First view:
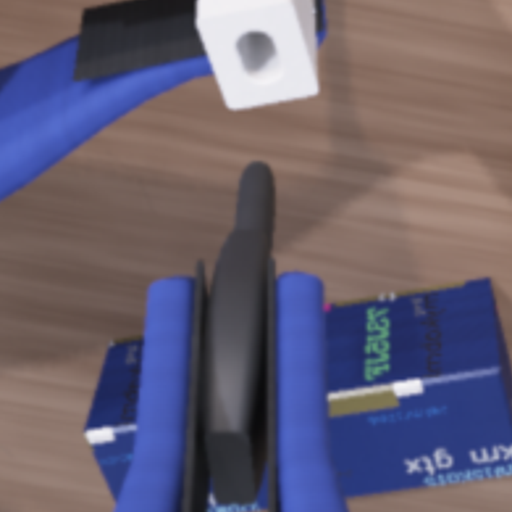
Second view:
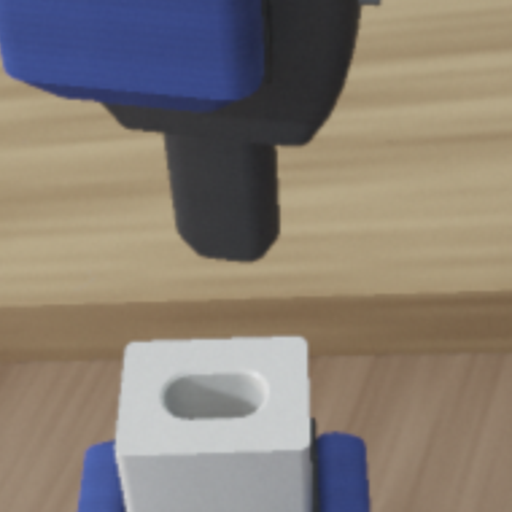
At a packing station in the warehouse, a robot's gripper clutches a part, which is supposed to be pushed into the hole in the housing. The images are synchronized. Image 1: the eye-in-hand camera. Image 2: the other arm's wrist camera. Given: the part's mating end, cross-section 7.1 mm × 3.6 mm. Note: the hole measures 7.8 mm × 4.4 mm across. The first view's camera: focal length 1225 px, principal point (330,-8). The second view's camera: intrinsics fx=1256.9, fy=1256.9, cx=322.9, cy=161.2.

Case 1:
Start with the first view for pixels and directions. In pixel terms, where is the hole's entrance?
(259,57)
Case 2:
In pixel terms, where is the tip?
(259,177)
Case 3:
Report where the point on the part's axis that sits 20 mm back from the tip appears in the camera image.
(243,342)
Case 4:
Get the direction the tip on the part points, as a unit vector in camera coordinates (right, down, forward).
[0.03, -0.64, 0.77]
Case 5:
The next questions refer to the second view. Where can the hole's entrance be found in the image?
(214,393)
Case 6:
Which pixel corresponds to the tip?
(229,245)
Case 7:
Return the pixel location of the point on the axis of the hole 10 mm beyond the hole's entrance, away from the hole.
(205,305)
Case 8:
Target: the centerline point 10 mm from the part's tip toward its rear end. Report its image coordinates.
(219,139)
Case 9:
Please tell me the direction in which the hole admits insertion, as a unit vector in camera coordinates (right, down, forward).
[0.01, 0.75, 0.66]
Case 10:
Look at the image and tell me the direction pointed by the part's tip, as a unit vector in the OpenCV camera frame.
[0.01, 0.71, 0.71]
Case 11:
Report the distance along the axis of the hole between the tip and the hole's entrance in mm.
16.3 mm
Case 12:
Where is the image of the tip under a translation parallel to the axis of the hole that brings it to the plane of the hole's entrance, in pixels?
(242,397)
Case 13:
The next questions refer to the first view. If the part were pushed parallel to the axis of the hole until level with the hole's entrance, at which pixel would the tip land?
(260,71)
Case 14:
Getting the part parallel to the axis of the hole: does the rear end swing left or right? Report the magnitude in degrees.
4° right
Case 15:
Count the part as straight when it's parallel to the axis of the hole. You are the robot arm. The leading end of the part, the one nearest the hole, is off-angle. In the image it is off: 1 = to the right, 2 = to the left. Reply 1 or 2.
1
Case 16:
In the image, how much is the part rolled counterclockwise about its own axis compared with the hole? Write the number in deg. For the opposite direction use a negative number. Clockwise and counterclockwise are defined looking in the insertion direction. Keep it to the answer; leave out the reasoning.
-11
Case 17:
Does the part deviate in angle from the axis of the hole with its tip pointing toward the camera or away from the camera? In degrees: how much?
1° toward
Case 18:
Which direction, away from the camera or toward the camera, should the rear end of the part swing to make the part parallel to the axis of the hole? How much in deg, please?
1° toward
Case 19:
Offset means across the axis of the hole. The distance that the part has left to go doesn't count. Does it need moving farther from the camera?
No.
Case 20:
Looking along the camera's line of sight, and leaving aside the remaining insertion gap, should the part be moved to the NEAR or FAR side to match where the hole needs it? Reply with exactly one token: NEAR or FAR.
NEAR
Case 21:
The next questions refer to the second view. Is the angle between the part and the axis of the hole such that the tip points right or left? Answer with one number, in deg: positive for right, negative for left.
1
